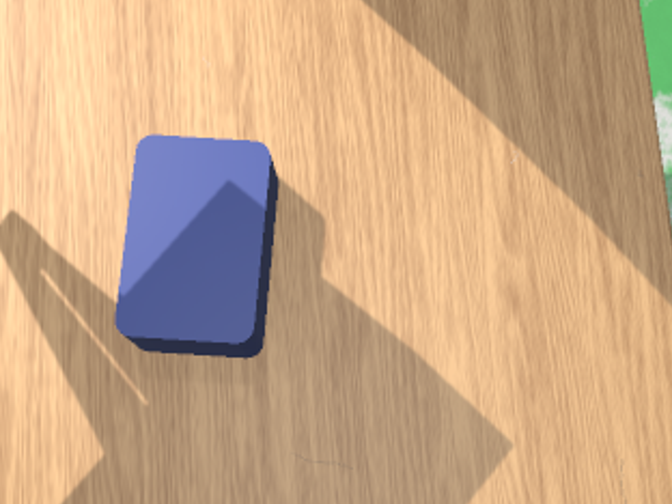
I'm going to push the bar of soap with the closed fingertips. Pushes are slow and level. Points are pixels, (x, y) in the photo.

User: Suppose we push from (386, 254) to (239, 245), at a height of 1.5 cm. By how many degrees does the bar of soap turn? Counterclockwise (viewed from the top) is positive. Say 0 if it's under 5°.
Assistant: 0
